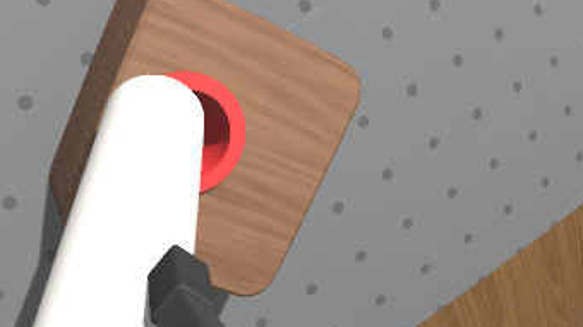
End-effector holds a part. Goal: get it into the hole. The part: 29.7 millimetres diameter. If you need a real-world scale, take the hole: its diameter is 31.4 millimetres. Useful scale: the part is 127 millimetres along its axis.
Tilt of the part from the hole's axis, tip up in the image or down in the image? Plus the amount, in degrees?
Up, 17°
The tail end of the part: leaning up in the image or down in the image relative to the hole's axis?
Down
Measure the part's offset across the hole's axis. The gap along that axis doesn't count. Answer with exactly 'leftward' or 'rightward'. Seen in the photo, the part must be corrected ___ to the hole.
rightward
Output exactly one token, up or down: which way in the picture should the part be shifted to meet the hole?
down
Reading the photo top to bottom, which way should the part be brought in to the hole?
Toward the bottom
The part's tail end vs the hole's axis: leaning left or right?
Left
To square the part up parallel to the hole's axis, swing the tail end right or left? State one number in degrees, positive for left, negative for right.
-18
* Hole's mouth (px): [185, 135]
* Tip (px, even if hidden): [155, 116]
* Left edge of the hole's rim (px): [139, 135]
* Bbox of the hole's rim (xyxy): [139, 89, 230, 180]
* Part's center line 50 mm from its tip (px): [136, 209]
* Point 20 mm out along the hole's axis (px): [203, 149]
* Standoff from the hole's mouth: 14.8 mm
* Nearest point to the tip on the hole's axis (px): [198, 145]
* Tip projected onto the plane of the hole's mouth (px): [144, 108]
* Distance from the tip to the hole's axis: 16.8 mm
